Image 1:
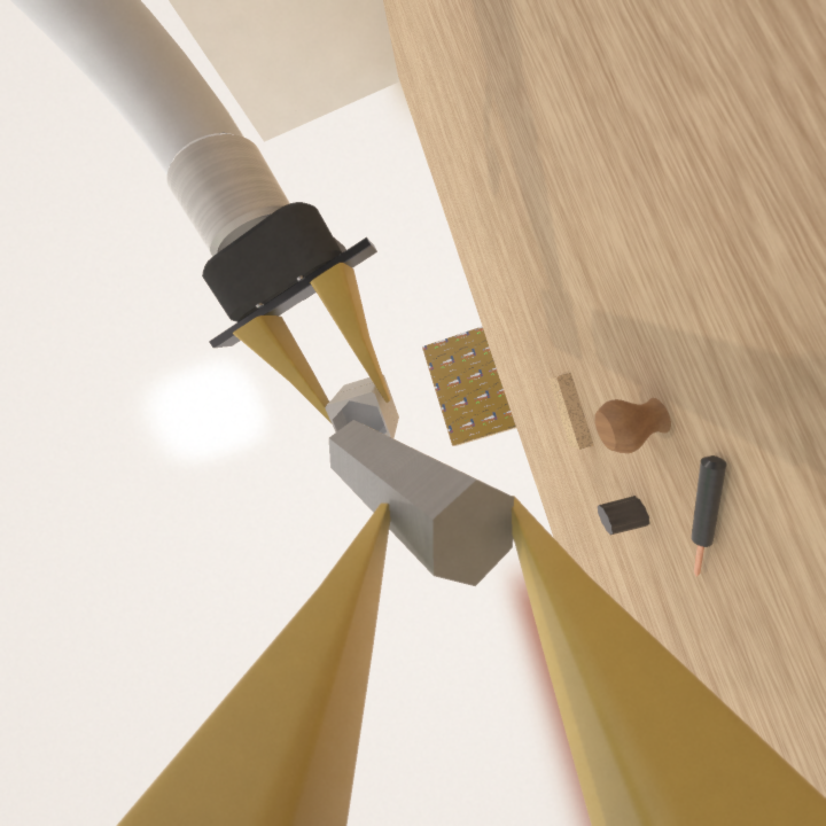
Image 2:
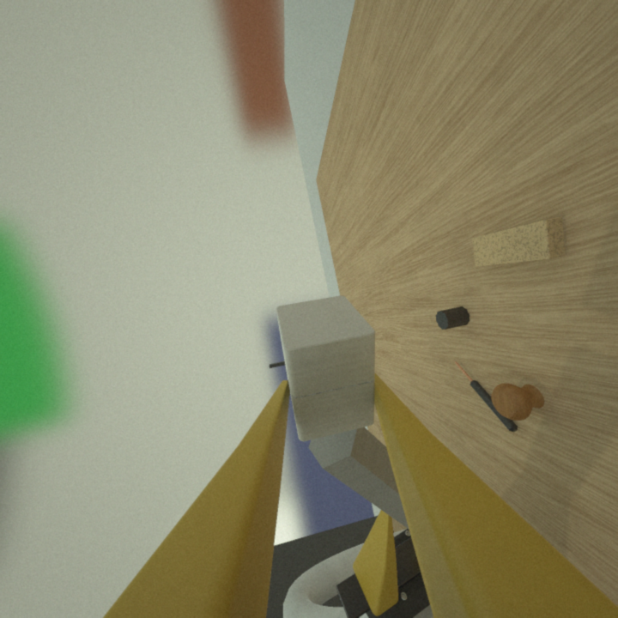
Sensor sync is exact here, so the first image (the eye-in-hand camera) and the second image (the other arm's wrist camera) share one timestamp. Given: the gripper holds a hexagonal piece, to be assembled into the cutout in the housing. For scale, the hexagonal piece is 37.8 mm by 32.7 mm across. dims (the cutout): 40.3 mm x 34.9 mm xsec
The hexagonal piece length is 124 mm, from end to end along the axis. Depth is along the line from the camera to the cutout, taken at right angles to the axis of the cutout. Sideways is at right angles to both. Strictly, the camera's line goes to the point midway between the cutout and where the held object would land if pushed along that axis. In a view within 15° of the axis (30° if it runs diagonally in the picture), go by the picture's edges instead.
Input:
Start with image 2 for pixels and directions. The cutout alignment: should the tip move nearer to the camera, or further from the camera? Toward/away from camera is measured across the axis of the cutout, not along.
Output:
Nearer
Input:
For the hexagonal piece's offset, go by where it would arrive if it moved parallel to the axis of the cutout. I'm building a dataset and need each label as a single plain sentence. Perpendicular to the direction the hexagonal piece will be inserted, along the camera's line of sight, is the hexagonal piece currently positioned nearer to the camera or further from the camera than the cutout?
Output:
It is positioned further from the camera.
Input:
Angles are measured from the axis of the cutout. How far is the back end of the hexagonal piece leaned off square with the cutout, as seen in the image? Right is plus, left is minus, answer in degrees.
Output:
32.5°
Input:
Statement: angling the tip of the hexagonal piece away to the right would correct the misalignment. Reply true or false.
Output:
true
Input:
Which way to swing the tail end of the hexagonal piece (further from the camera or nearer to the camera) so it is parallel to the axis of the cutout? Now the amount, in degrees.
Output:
5.9° nearer
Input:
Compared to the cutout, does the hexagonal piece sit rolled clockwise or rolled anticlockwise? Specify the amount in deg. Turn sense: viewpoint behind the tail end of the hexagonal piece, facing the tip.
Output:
19.0° clockwise
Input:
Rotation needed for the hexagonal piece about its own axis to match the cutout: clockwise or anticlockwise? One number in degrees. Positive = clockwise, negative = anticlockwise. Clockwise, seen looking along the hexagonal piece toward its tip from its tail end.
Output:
-19.0
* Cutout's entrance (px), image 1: [359, 425]
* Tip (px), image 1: [354, 448]
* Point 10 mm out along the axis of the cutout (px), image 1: [356, 431]
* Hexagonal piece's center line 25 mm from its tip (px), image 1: [368, 458]
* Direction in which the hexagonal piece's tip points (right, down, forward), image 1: [-0.47, -0.14, 0.87]
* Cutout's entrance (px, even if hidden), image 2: [327, 400]
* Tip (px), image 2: [332, 435]
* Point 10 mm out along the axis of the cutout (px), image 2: [328, 413]
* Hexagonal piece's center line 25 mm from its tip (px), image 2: [355, 453]
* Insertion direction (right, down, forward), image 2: [-0.10, -0.90, -0.43]
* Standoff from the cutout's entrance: 31.7 mm
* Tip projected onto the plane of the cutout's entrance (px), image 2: [329, 395]
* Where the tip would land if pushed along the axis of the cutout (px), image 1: [364, 428]
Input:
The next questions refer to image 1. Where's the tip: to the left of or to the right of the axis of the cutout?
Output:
Right
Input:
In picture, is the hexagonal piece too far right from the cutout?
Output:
Yes
